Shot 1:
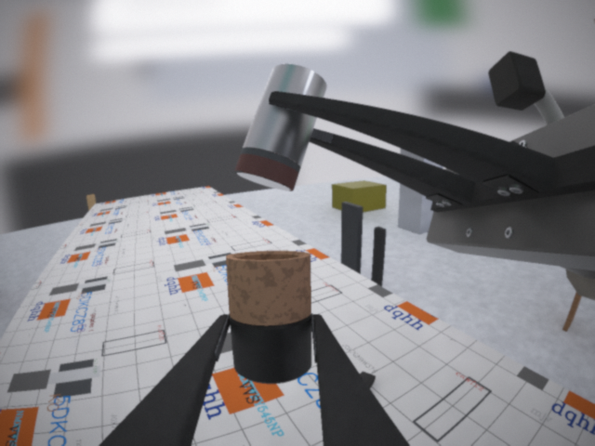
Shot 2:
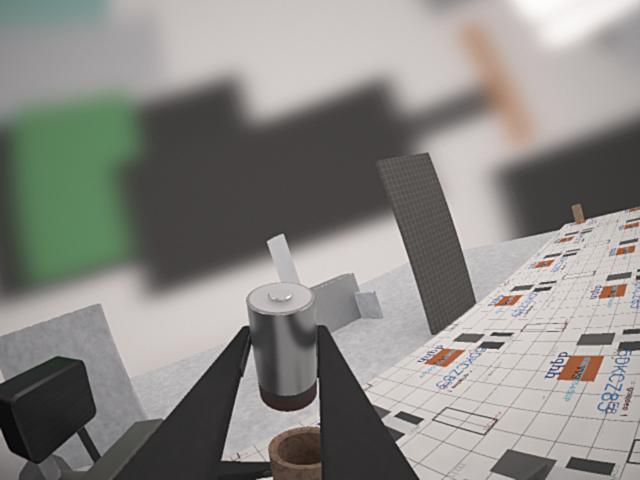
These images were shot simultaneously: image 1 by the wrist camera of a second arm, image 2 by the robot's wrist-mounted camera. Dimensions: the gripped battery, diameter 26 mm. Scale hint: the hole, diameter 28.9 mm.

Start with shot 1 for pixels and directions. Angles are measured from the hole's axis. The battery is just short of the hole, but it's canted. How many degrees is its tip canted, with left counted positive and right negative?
+18.8°

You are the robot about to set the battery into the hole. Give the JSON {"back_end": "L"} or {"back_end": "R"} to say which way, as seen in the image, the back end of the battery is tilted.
{"back_end": "R"}

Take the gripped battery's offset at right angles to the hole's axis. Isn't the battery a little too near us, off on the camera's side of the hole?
Yes

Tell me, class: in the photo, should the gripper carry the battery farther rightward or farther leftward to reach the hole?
It should carry it farther rightward.

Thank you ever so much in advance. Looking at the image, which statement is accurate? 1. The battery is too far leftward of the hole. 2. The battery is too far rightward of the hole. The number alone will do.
1

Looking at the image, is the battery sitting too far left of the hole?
Yes
